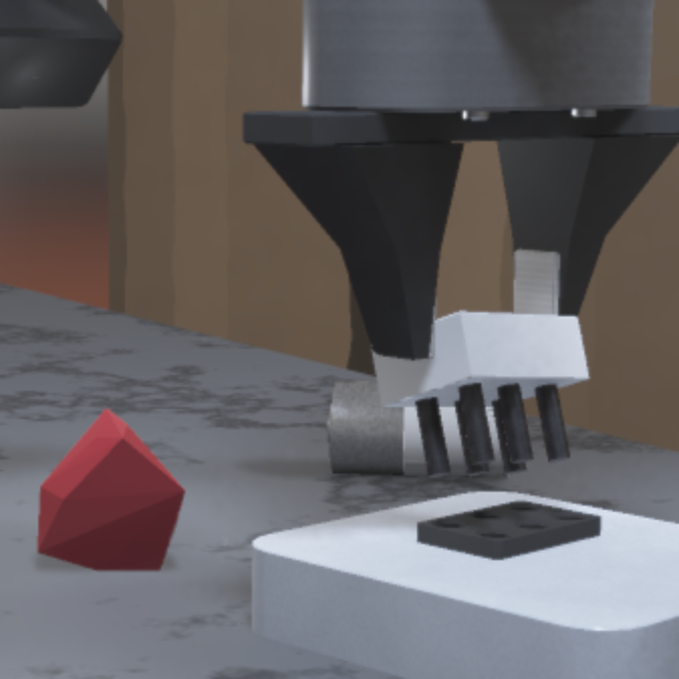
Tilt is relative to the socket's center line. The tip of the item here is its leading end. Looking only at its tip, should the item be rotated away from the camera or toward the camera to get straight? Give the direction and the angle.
Away from the camera, 18°

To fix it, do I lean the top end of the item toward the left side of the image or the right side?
Right side

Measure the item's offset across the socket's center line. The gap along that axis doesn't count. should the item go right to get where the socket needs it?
yes

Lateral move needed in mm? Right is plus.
2.3 mm

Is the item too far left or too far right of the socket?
left
